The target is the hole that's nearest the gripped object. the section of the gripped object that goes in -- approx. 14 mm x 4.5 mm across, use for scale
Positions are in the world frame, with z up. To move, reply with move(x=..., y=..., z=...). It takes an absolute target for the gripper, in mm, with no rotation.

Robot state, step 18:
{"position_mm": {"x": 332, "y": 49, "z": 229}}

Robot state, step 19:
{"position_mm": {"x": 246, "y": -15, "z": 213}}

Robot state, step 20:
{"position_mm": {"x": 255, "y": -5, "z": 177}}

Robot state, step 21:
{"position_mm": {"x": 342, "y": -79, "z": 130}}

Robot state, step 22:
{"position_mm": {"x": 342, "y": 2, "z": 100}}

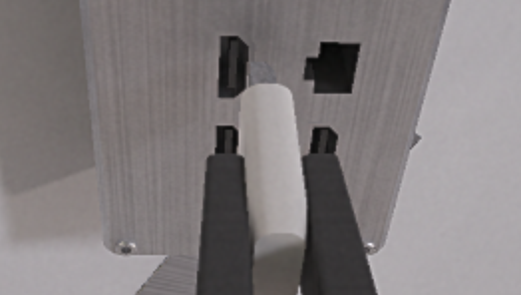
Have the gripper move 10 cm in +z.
move(x=342, y=2, z=200)
